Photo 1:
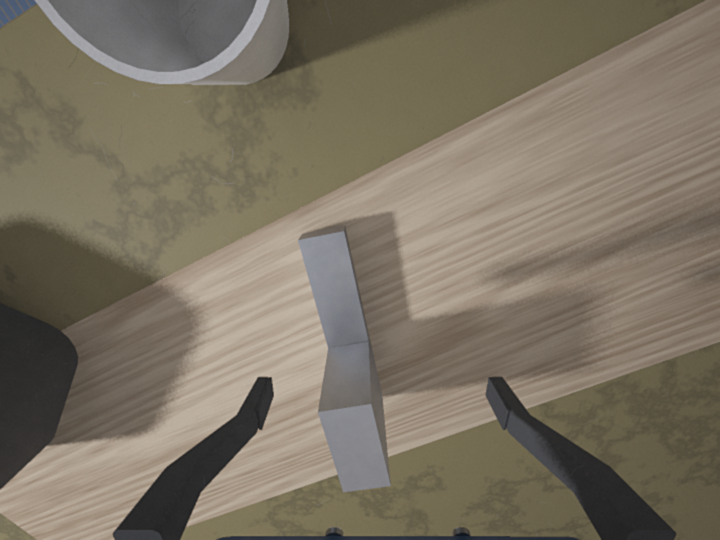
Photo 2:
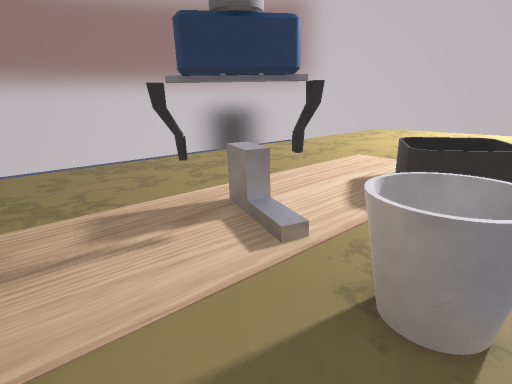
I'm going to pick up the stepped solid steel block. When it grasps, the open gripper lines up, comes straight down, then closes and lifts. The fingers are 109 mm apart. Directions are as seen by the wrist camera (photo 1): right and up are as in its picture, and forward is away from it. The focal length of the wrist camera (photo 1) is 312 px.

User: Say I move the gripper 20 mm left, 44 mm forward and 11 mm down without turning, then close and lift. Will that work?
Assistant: Yes

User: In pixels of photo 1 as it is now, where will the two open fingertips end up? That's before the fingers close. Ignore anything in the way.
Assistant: (261, 377) and (428, 377)

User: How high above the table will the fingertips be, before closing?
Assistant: 30 mm

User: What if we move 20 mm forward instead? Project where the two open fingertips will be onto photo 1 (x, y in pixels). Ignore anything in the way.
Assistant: (283, 373) and (472, 372)

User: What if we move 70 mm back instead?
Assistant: (205, 476) and (585, 476)

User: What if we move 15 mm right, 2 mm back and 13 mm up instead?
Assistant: (301, 361) and (516, 361)

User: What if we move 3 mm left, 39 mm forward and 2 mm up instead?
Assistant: (285, 360) and (456, 359)
